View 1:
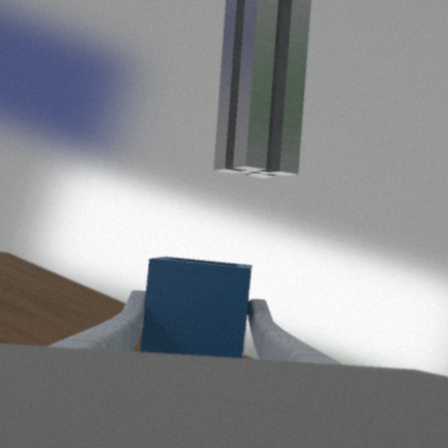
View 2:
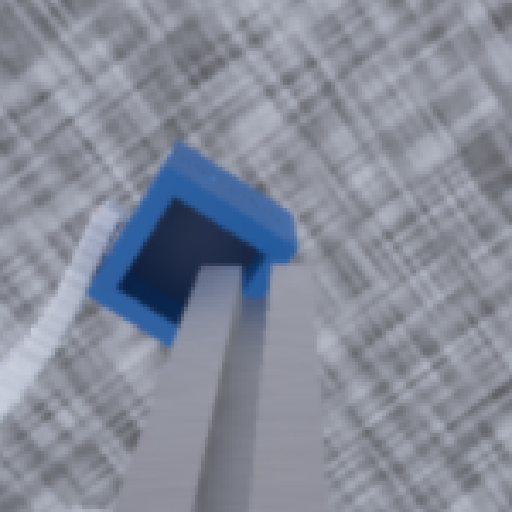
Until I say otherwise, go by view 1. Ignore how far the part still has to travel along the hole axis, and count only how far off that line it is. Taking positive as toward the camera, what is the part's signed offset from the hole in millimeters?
-2 mm
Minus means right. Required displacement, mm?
10 mm
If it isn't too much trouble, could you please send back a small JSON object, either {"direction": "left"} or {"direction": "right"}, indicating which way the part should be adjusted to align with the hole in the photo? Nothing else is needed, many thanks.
{"direction": "left"}
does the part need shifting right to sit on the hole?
no
